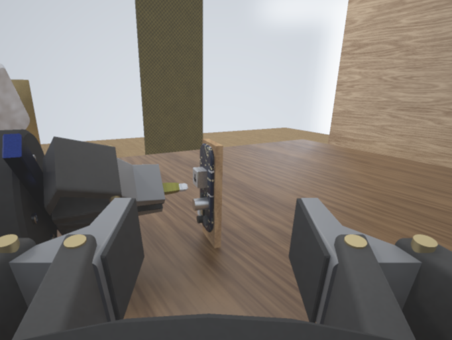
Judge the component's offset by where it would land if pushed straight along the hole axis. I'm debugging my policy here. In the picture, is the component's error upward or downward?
Downward
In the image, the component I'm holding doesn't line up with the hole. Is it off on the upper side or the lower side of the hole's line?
lower
